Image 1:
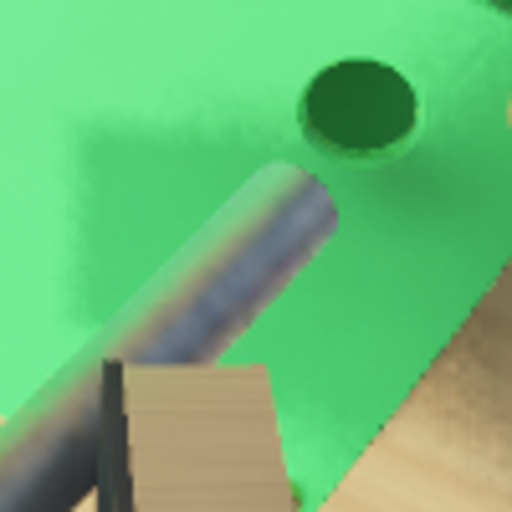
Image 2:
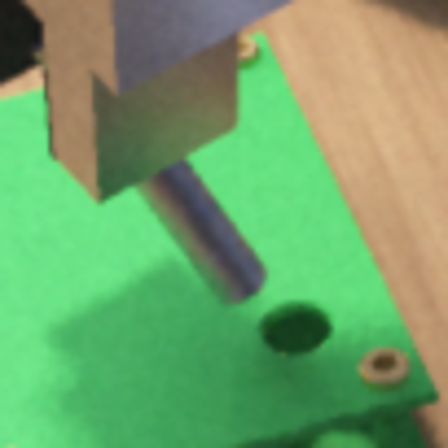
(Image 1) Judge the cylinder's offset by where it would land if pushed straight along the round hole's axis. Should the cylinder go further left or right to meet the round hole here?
right

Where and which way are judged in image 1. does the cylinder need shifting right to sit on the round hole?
yes

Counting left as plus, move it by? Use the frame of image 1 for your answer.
-4.2 mm

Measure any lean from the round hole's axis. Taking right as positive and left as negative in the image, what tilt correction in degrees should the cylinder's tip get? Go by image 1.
-29°

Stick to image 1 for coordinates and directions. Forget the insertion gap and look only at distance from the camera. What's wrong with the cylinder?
Too far from the camera.

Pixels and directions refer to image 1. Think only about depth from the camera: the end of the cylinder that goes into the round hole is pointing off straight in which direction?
Toward the camera

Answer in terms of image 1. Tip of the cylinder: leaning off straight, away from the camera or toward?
Toward

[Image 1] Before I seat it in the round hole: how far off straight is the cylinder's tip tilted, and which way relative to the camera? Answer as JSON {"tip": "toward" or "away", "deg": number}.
{"tip": "toward", "deg": 13}
